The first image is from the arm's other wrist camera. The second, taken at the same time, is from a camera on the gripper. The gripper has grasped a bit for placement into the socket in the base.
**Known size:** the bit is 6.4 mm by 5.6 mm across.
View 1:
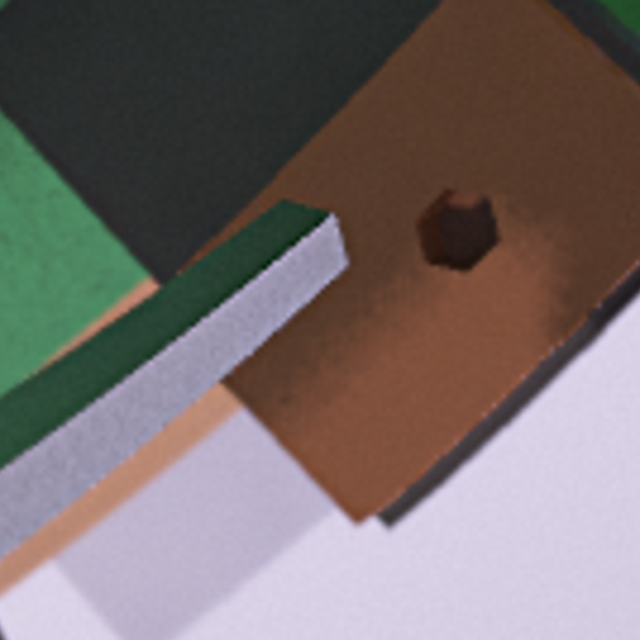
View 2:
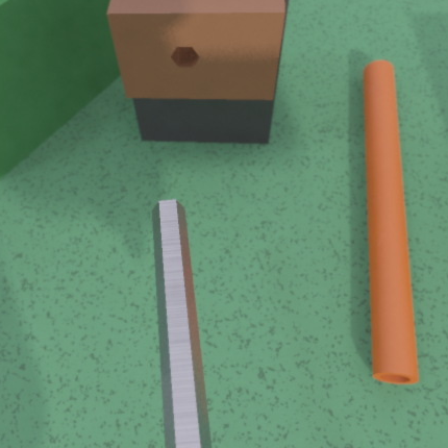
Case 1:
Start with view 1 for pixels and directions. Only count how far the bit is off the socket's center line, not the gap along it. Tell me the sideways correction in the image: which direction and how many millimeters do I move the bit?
Right, 1.2 mm

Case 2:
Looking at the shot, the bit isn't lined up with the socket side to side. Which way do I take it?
Right

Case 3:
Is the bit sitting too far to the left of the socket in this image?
Yes

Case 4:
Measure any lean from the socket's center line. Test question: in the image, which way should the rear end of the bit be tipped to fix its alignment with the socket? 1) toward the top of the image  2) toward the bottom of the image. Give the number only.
1

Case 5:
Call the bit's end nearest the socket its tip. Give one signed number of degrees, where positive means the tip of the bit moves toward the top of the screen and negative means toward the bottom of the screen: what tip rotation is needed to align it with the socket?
-11.7

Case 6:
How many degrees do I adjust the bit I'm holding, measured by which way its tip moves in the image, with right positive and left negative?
-3.6°

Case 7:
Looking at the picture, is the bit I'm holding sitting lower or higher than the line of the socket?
higher

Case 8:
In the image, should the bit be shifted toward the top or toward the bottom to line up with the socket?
Toward the bottom
